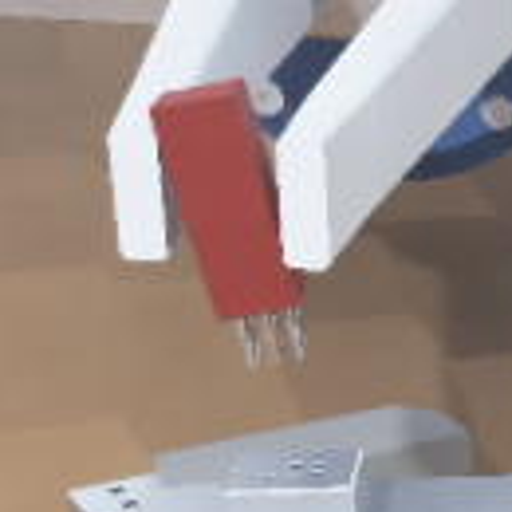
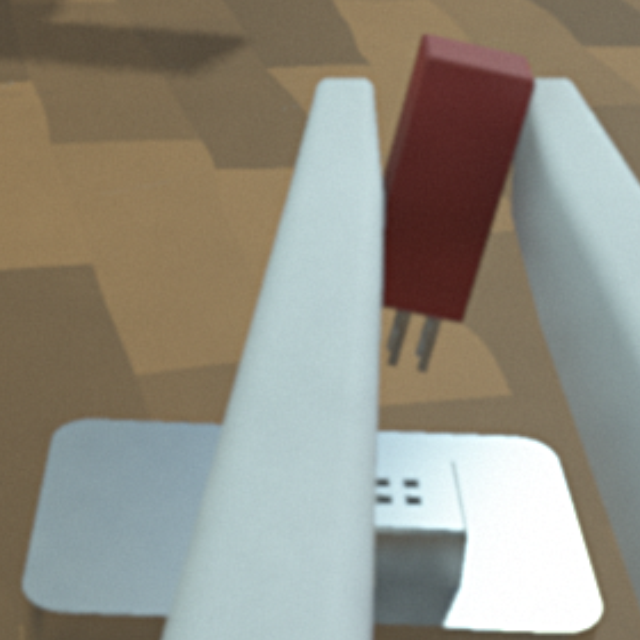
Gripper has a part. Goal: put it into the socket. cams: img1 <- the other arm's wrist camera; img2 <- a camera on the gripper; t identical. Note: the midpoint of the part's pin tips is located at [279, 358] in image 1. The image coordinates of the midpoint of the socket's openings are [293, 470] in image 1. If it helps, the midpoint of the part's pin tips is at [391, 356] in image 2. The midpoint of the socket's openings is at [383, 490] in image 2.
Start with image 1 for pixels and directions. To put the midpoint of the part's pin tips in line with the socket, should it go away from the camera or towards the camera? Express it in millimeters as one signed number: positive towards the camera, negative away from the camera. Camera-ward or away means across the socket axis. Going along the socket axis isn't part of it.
-1.0

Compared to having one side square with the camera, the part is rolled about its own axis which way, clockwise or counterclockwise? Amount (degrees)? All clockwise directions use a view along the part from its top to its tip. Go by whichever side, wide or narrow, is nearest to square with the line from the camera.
Can't tell exactly from this view: somewhere between 35° clockwise and 3° clockwise. I'd look again from closer, or from another side.

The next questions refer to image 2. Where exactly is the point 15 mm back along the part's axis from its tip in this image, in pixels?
[438, 195]

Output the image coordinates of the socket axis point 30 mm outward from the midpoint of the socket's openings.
[416, 170]

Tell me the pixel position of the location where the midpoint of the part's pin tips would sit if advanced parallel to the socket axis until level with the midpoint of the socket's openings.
[378, 484]

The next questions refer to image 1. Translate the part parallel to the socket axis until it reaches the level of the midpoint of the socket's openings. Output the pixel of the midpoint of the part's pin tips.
[296, 473]
